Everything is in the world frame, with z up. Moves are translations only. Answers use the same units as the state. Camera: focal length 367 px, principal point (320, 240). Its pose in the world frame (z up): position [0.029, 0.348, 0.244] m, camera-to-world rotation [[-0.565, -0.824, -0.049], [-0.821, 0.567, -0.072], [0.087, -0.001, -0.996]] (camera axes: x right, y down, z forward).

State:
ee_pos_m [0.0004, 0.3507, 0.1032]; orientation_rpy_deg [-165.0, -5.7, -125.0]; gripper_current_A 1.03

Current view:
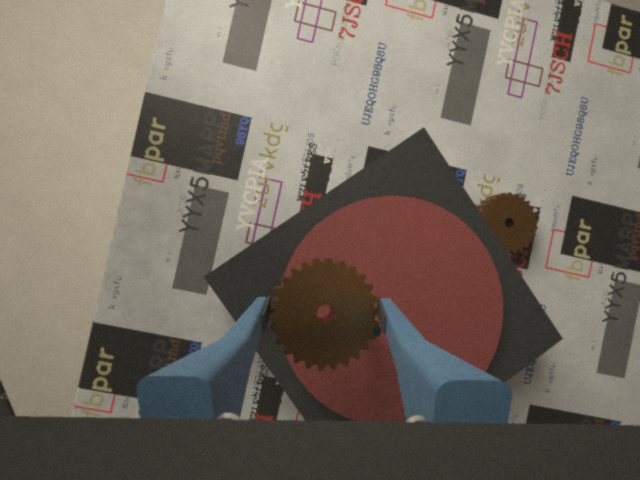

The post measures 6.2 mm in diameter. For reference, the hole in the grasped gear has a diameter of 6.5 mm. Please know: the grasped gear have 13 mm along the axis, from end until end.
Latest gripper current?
1.03 A

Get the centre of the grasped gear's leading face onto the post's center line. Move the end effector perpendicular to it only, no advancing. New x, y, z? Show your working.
Now at [0.0004, 0.3507, 0.1032]
Move by [-0.0260, -0.0134, 0.0000]
x: 0.0004 - 0.0260 = -0.0256
y: 0.3507 - 0.0134 = 0.3373
z: 0.1032 + 0.0000 = 0.1032
So: [-0.0256, 0.3373, 0.1032]

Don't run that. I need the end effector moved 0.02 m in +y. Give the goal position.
[0.0004, 0.3707, 0.1032]
